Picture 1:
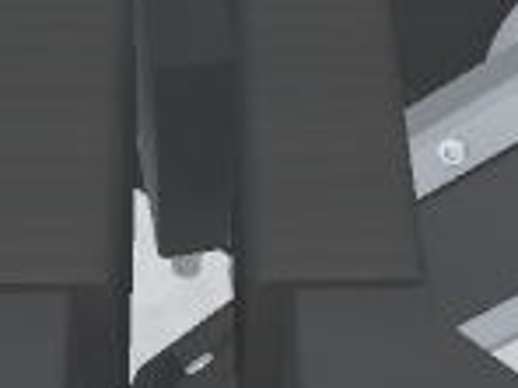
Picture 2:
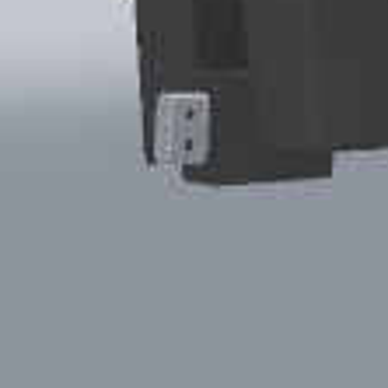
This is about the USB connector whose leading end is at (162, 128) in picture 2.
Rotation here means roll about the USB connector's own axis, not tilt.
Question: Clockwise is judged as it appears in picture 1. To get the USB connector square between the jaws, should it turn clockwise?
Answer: yes
